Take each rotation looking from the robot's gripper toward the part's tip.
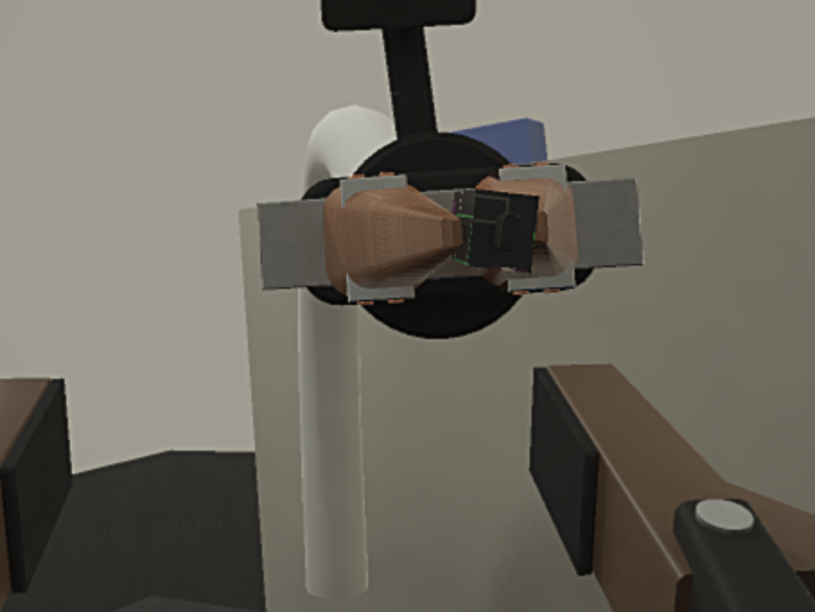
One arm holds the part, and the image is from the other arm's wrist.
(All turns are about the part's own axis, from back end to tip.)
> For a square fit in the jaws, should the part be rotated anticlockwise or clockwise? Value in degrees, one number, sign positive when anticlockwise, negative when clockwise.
-11

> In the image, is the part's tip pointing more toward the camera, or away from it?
toward

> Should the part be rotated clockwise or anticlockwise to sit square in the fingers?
clockwise
